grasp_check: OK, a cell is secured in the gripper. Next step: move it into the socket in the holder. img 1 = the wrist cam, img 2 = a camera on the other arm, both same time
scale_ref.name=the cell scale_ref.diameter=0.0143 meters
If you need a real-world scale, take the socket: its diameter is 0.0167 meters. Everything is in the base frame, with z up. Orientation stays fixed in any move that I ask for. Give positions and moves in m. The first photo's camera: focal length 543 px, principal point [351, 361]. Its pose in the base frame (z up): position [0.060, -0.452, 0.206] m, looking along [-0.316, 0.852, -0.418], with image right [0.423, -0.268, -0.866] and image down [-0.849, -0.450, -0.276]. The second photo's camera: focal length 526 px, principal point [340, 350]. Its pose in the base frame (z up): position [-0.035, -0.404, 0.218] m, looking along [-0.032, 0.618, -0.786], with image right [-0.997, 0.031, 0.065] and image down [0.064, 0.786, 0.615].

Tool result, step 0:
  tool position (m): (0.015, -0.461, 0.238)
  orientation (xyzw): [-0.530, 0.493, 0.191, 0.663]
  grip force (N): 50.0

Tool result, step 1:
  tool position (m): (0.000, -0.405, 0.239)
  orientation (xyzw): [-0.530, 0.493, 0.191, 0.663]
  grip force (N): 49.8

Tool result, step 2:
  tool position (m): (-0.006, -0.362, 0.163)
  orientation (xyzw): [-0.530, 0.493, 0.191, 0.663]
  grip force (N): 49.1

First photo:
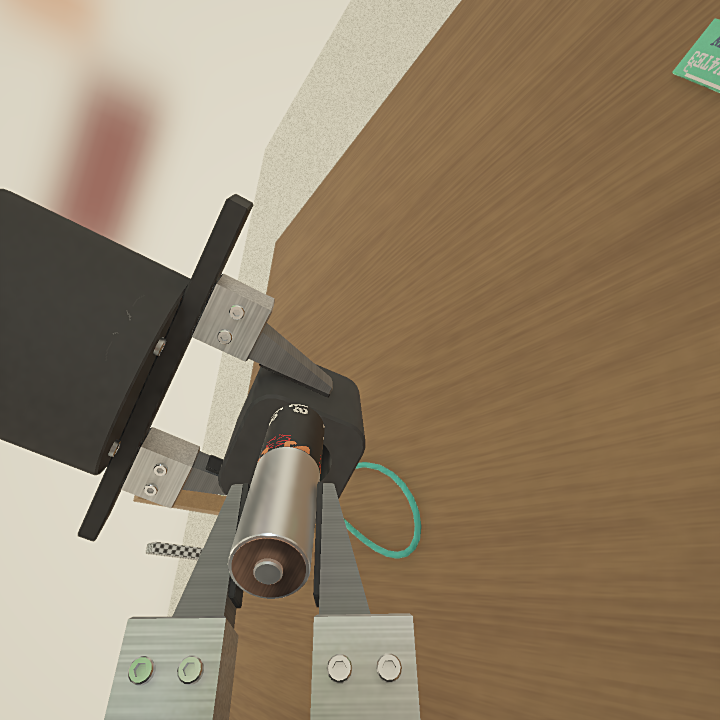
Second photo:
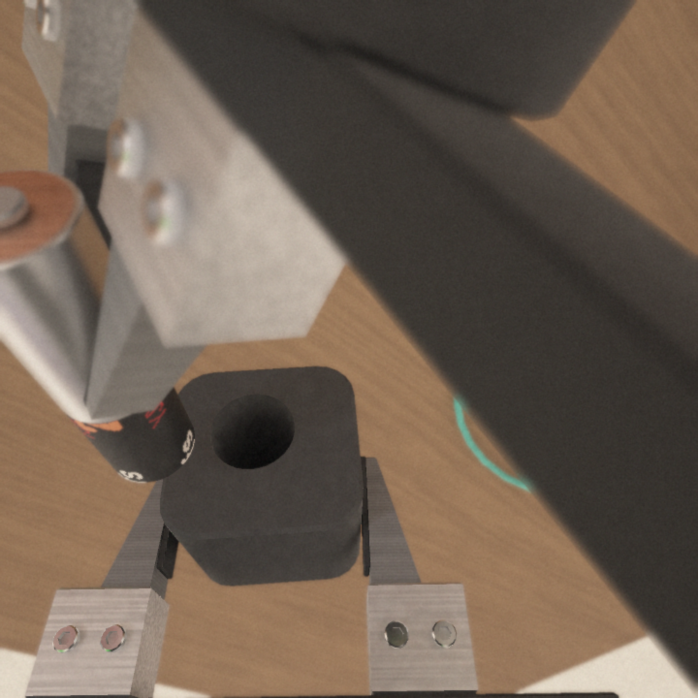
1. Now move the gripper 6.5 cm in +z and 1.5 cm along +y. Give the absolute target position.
(-0.006, -0.347, 0.228)
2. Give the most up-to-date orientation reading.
[-0.530, 0.493, 0.191, 0.663]
